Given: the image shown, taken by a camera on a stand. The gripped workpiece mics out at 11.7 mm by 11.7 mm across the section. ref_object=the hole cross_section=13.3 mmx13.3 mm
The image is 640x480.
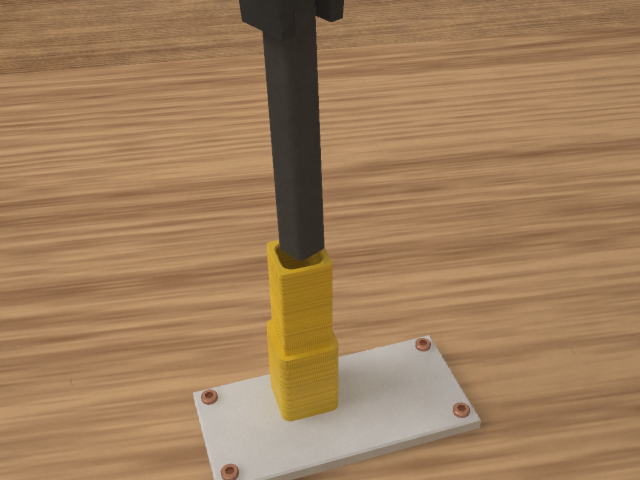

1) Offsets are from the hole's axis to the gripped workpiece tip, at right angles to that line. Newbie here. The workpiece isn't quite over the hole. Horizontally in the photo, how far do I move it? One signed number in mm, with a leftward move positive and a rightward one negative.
+1.0 mm

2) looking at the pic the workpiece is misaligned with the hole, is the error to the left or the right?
to the right

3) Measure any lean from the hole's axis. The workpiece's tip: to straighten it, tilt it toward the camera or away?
Away, by 2°.

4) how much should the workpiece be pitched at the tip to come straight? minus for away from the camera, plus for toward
-2°

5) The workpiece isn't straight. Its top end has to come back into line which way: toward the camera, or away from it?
toward

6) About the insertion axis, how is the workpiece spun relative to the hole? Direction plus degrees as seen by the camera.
CCW 25°

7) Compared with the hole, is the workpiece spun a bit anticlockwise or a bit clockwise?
anticlockwise

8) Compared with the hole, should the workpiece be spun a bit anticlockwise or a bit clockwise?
clockwise
